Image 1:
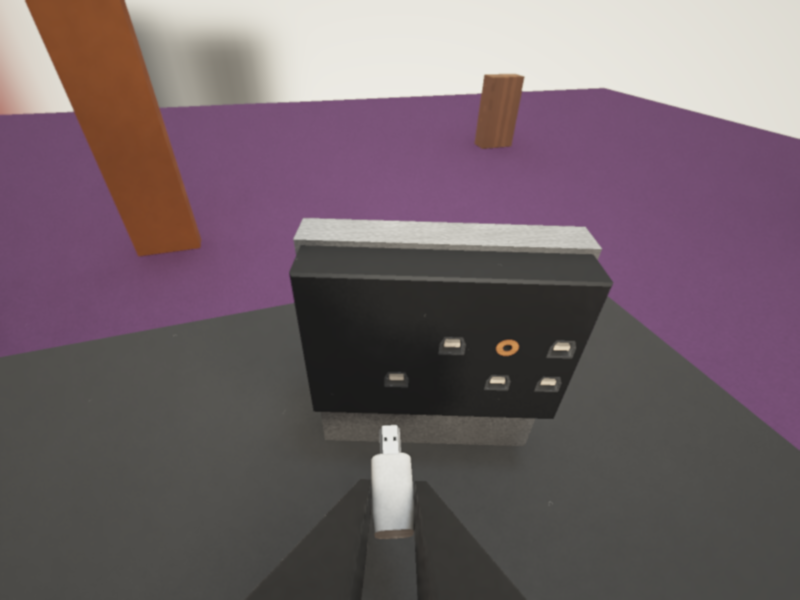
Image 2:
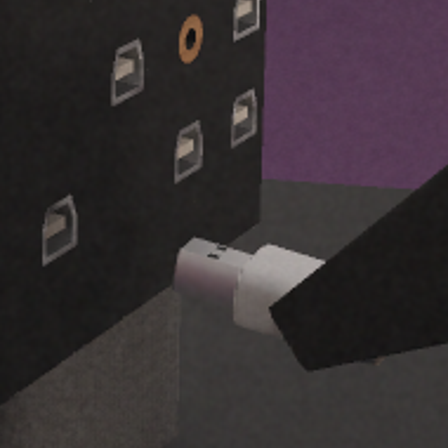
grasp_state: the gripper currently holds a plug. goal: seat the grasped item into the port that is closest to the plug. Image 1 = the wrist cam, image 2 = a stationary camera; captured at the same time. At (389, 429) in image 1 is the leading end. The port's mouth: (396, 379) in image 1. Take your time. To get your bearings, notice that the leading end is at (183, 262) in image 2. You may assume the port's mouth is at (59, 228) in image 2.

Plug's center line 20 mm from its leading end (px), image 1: (391, 481)
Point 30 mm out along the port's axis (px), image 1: (394, 439)
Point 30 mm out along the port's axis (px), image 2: (211, 264)
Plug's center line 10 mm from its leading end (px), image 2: (238, 279)
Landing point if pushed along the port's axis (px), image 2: (52, 231)
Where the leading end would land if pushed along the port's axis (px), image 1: (391, 379)
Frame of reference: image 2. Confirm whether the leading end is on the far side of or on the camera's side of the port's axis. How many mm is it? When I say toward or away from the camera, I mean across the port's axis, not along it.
2 mm to the camera's side
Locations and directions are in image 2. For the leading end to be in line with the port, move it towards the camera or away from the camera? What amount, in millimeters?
2 mm away
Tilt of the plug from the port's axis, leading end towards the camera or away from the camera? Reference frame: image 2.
Towards
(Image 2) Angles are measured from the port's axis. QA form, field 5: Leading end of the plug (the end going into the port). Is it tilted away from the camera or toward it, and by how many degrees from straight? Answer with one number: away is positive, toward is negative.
-7°
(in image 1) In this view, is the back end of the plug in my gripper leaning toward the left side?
No
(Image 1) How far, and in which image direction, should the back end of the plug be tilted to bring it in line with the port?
5° to the left
